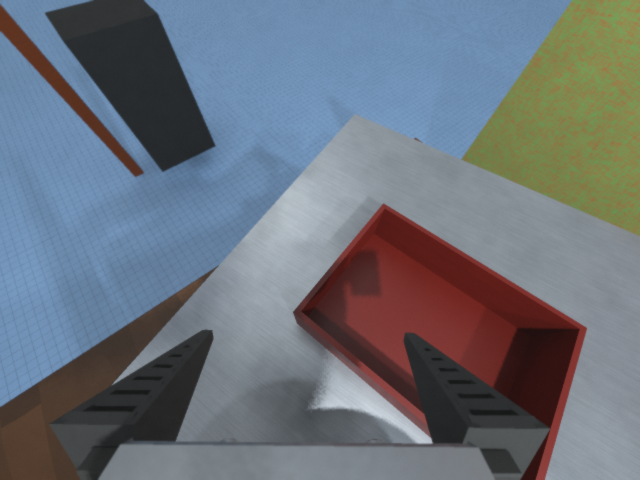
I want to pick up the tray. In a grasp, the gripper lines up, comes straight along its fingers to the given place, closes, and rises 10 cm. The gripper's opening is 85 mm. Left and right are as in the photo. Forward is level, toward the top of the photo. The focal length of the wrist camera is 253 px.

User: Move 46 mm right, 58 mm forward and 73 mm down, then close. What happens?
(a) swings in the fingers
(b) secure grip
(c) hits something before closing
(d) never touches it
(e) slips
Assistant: c

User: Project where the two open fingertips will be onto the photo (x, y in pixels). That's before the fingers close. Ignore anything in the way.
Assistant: (316, 270) and (421, 272)

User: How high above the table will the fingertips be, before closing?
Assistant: 37 mm

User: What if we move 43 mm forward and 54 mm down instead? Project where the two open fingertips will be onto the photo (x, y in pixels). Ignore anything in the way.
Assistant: (251, 279) and (371, 281)

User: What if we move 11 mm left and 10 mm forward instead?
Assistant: (193, 310) and (377, 313)

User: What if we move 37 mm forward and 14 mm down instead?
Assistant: (234, 266) and (386, 269)

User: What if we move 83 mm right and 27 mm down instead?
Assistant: (384, 341) and (538, 343)

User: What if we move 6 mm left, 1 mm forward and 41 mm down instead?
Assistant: (227, 340) and (371, 342)

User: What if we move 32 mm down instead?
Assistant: (233, 341) and (386, 343)

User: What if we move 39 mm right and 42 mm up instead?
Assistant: (293, 316) and (575, 320)

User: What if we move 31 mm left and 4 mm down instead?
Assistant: (147, 335) and (334, 337)
